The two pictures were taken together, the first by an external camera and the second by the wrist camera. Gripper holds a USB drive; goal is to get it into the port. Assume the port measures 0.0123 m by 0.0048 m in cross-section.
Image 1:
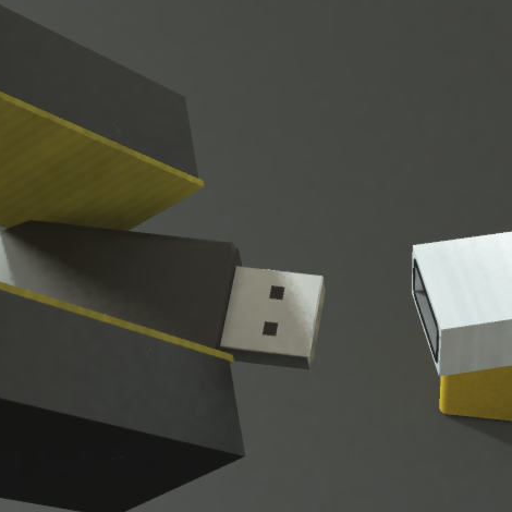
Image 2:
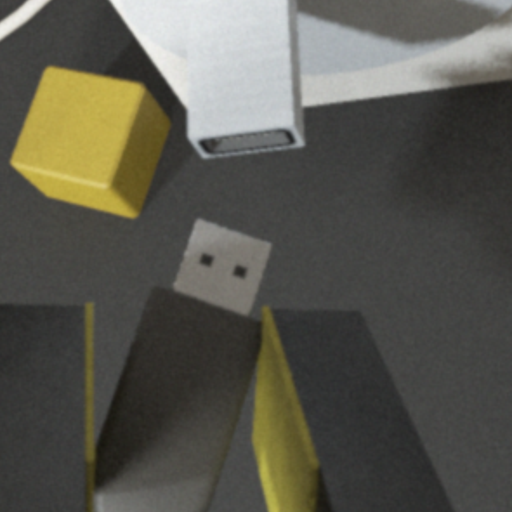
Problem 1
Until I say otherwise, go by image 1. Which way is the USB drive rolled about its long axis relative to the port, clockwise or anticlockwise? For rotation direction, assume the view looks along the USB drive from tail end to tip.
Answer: clockwise

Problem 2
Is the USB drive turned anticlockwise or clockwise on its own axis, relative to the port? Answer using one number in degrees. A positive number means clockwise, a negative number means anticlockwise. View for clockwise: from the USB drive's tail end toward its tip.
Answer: +21

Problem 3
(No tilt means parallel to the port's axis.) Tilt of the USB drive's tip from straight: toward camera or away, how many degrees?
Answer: Toward, 14°

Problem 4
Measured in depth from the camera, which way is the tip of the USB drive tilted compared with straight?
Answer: Toward the camera

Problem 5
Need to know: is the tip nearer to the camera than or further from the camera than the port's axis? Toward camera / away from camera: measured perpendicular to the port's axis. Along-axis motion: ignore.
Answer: further

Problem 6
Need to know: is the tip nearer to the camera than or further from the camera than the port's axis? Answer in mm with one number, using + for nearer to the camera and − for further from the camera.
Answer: -4

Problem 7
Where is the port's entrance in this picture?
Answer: x=425, y=310

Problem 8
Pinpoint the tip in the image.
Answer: x=317, y=322

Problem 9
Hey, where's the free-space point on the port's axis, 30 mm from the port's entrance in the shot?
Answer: x=197, y=343

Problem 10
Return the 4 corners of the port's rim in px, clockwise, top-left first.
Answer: x=415, y=265, x=437, y=329, x=436, y=355, x=414, y=291

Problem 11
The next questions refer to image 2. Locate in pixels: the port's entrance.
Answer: x=246, y=142

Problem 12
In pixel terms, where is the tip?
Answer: x=233, y=234

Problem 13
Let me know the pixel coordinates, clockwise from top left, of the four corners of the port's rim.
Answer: x=204, y=141, x=283, y=131, x=289, y=142, x=212, y=152

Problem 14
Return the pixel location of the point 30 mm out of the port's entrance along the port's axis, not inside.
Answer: x=254, y=331

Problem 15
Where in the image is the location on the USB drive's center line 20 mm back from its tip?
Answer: x=192, y=356

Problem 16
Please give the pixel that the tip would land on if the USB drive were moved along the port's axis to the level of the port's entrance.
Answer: x=230, y=150

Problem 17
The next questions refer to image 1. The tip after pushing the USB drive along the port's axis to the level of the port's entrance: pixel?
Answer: x=419, y=307
